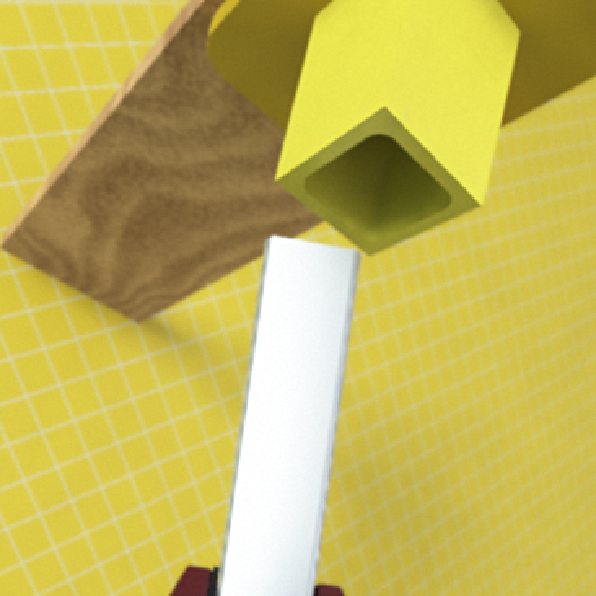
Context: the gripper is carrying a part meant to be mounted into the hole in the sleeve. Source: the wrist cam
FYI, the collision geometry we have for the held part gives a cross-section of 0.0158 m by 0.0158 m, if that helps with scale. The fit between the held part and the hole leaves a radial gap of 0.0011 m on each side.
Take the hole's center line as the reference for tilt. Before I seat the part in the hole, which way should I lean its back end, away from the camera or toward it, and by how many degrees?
Toward the camera, by 5 degrees.

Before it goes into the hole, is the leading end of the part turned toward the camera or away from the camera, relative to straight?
toward

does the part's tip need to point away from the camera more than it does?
yes

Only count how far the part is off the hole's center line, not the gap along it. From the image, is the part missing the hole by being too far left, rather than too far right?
Yes

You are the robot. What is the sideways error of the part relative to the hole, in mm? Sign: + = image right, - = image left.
-8.1 mm

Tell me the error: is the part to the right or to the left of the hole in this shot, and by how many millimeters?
To the left, 8.1 millimeters

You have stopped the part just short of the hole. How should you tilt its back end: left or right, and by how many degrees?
Left, 5°

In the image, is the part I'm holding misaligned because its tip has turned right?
No

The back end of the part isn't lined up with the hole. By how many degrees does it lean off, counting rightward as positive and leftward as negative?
+5°

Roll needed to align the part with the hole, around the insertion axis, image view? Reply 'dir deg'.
cw 34

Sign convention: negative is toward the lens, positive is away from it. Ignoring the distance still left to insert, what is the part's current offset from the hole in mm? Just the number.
11.3
